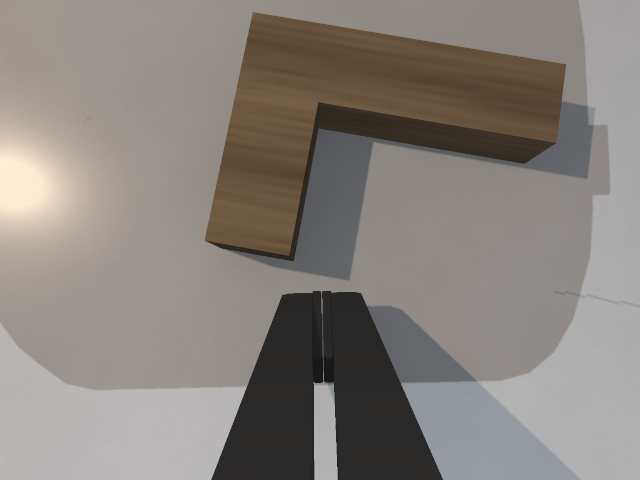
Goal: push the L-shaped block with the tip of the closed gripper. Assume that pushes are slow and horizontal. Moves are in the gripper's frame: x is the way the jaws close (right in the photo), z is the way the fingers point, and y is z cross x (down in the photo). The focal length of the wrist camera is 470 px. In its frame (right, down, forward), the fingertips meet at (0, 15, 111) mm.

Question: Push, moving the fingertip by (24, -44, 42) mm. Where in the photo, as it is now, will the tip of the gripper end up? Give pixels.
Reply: (413, 57)

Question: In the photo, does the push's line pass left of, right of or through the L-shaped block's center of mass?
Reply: Right of it

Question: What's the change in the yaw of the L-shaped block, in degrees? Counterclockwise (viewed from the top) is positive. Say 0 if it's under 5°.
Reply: 16
